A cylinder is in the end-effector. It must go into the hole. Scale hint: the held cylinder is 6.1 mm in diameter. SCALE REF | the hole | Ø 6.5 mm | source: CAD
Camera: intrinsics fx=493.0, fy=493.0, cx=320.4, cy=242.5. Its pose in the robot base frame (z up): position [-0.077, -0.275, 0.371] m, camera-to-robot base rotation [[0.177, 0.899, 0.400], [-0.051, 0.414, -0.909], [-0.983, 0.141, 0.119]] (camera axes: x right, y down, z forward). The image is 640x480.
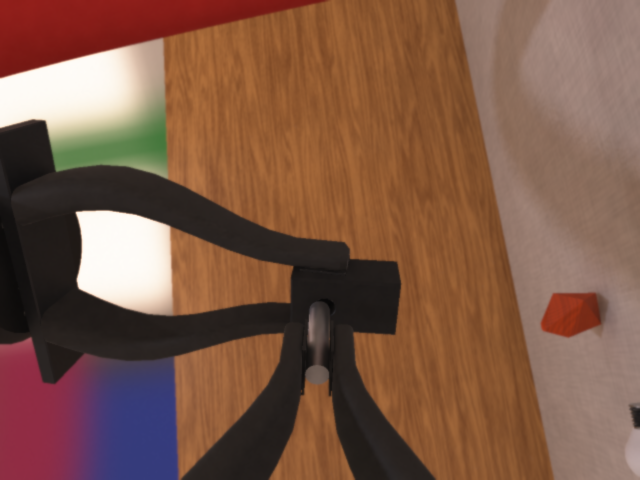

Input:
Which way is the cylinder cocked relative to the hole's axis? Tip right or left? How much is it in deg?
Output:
Left, 2°
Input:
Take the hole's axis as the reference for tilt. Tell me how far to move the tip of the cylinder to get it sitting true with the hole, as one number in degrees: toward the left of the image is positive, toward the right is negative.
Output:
-2°
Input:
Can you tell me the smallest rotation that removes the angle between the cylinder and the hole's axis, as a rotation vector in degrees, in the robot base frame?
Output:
[2, 0, 1]
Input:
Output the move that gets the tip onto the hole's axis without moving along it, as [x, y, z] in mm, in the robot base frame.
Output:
[1.0, 0.0, -1.4]
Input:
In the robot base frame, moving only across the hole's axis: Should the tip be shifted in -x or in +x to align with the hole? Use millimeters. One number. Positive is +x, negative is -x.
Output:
1.0
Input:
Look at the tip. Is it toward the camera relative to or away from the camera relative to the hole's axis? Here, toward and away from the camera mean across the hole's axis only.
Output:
Toward
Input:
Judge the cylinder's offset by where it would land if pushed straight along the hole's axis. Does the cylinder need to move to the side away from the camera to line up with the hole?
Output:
Yes
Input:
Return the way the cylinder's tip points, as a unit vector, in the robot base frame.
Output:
[-0.01, -1.00, 0.03]
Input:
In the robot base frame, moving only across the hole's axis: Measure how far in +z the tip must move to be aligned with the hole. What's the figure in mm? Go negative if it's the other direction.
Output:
-1.4
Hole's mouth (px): [324, 307]
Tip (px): [319, 309]
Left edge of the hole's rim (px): [314, 306]
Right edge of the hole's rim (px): [335, 309]
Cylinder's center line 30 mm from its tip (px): [317, 373]
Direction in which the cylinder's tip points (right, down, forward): [0.02, -0.42, 0.91]
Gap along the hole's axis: 2.4 mm
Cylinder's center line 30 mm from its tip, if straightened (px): [312, 373]
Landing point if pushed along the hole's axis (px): [319, 305]
